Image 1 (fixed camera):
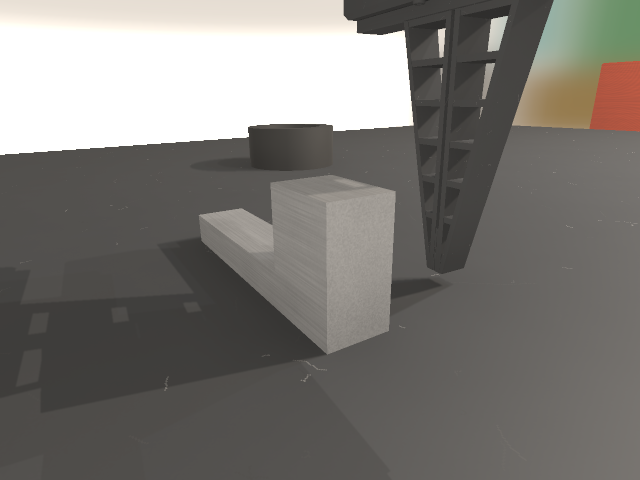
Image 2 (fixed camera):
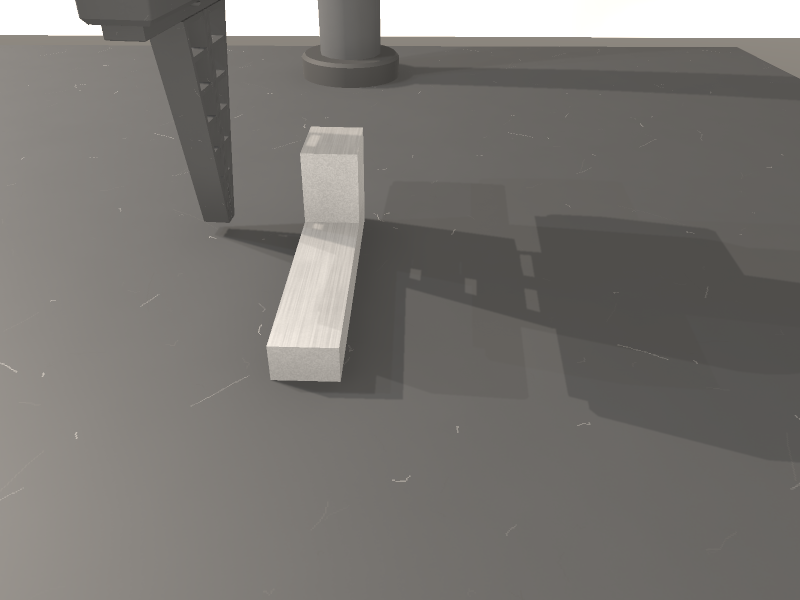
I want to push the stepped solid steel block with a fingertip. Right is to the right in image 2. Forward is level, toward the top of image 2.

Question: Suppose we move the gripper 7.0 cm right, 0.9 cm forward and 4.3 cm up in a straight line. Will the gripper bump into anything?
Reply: Yes
